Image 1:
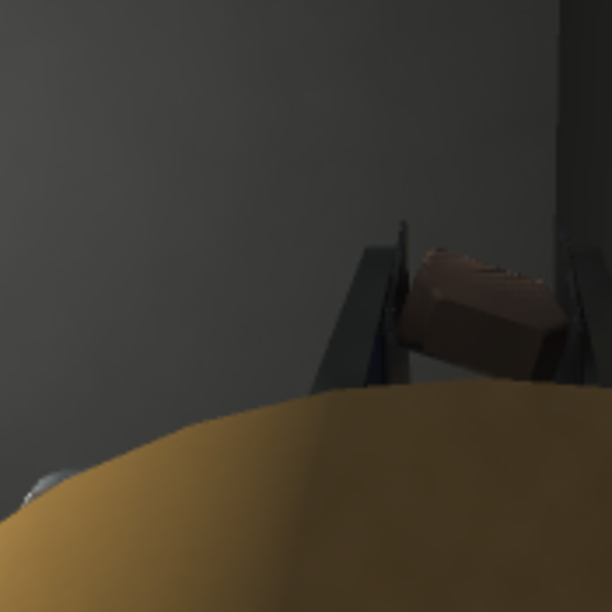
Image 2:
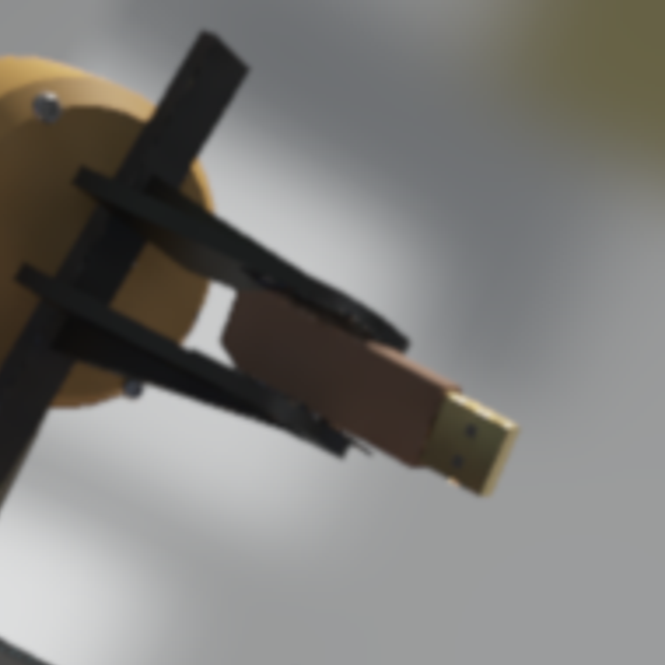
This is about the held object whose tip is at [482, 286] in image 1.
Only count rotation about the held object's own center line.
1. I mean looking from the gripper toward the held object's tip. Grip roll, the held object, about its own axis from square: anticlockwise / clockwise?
Clockwise
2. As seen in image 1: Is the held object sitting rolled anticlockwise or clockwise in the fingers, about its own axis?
Clockwise
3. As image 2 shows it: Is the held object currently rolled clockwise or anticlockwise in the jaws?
Anticlockwise
